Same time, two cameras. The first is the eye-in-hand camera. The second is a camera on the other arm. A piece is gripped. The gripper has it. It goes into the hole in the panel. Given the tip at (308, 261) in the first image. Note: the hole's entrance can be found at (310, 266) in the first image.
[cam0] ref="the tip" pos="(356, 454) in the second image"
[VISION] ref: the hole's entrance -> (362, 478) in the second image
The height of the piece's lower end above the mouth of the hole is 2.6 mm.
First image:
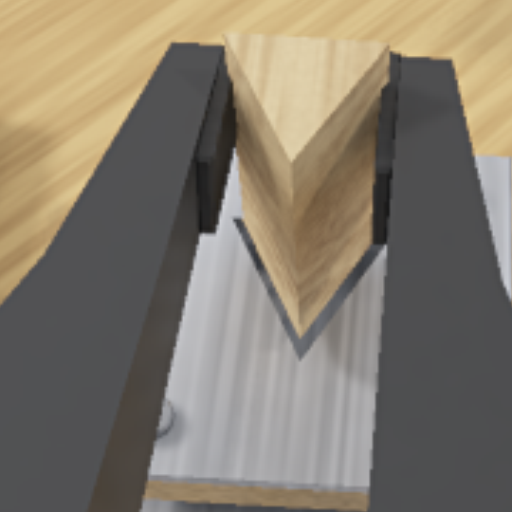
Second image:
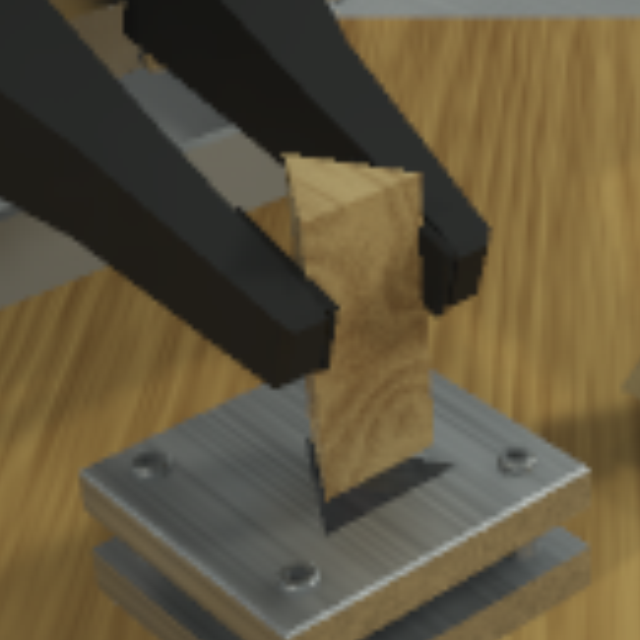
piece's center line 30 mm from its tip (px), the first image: (302, 89)
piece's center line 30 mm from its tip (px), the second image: (336, 200)
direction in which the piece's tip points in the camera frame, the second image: [0.00, 0.83, 0.56]
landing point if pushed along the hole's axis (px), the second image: (358, 475)
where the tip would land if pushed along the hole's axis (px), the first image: (309, 273)
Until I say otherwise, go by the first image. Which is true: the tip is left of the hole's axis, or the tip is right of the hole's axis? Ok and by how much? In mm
left, 0.2 mm
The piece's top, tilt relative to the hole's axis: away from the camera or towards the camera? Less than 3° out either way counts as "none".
none
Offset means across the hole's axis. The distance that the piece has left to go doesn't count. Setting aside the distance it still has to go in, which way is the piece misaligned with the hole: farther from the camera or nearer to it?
Nearer
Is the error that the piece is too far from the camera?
No
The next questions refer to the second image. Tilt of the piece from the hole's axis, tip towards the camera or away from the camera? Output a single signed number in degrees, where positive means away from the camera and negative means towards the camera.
0.0
